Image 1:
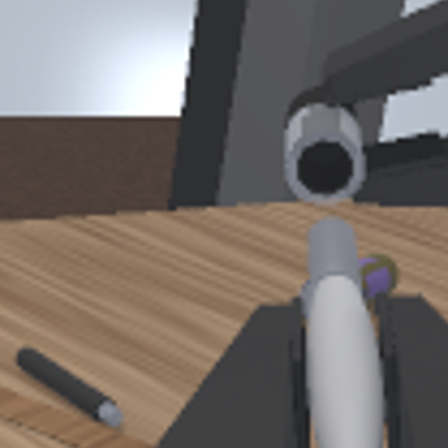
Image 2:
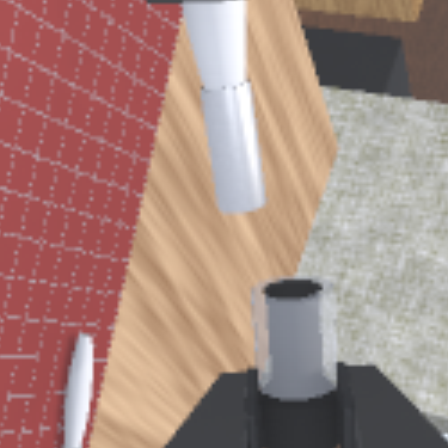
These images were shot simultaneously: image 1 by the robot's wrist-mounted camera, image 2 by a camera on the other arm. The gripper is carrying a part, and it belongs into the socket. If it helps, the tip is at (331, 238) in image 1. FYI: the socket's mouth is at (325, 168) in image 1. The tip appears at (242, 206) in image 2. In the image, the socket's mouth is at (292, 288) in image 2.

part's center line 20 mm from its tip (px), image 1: (337, 308)
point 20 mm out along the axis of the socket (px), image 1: (328, 218)
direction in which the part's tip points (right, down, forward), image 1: [0.04, -0.47, 0.88]
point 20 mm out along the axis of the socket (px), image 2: (283, 145)
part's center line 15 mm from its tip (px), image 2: (226, 94)
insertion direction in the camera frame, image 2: [0.08, 0.92, 0.38]
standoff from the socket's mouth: 12.0 mm
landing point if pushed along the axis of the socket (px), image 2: (248, 290)
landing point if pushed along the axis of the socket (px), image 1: (328, 207)
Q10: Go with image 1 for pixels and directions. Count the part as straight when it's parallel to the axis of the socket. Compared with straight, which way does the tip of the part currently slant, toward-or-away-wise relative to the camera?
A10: Toward the camera
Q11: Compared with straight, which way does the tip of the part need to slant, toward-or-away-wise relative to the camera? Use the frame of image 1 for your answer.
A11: Away from the camera
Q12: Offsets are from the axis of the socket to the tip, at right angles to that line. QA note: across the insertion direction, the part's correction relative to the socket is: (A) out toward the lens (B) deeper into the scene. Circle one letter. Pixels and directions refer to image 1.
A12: A
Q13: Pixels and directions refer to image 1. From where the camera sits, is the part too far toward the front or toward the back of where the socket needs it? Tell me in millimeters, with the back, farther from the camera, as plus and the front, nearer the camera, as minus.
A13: +6.1 mm
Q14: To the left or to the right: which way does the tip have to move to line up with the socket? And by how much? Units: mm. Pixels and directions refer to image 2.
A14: 6.0 mm right
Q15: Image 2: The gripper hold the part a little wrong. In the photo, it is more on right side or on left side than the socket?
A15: Left side
